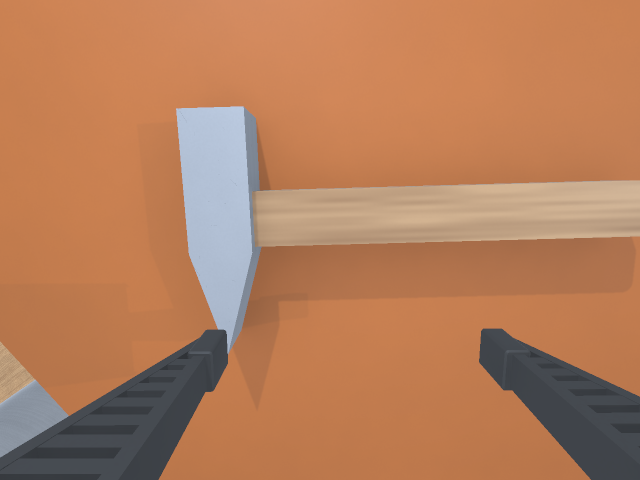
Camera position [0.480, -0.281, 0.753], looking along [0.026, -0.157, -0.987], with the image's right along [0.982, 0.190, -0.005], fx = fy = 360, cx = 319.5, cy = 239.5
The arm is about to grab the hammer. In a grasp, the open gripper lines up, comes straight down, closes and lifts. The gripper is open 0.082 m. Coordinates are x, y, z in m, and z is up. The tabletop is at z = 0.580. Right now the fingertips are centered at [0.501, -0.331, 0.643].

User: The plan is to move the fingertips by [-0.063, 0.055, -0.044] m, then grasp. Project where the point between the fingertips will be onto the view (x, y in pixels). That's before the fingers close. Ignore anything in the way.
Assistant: [224, 150]

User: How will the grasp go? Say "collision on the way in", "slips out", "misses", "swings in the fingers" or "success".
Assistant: success
